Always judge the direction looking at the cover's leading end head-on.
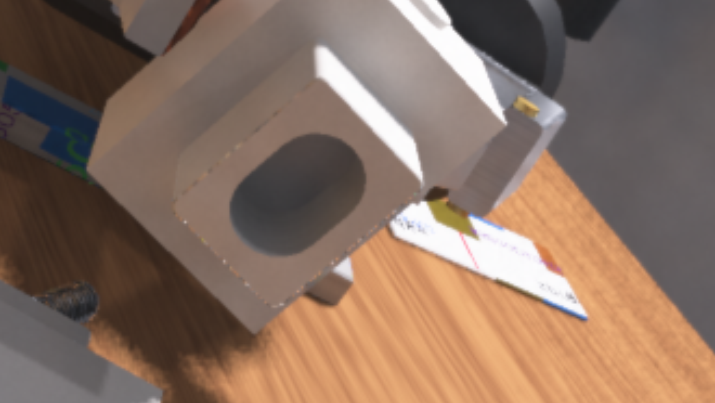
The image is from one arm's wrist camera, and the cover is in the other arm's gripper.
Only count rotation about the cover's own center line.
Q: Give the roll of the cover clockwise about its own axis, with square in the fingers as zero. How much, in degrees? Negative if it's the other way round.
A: 16
